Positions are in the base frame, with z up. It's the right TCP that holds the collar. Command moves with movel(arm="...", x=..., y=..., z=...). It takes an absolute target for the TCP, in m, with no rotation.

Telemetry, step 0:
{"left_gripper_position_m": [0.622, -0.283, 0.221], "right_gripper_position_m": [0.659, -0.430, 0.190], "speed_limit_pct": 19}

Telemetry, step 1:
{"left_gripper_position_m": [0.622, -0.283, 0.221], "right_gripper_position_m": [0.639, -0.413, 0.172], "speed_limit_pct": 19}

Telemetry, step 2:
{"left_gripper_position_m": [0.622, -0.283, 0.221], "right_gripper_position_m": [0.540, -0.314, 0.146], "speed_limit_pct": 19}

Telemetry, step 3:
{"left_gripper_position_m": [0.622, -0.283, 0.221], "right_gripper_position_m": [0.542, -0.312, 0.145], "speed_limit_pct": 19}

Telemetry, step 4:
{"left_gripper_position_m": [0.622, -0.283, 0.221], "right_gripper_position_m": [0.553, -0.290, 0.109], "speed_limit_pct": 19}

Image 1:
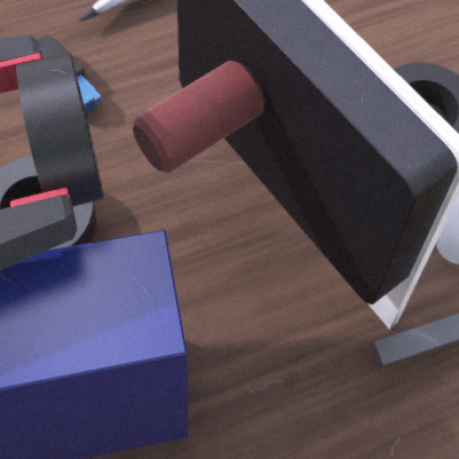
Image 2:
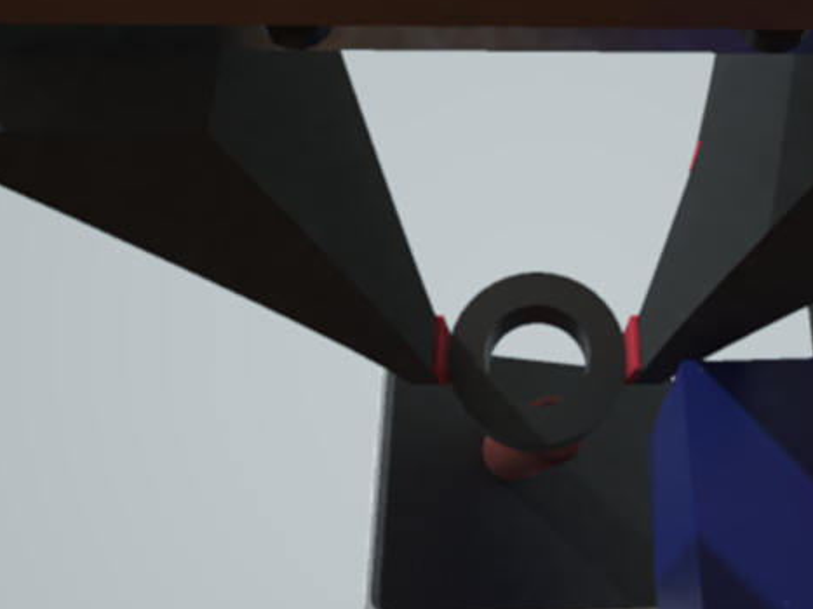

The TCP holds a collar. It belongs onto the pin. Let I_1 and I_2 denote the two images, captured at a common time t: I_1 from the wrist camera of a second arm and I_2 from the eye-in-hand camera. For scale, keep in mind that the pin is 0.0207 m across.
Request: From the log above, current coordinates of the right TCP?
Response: [0.553, -0.290, 0.109]

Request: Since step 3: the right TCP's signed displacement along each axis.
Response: [0.011, 0.022, -0.036]

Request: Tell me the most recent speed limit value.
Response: 19%
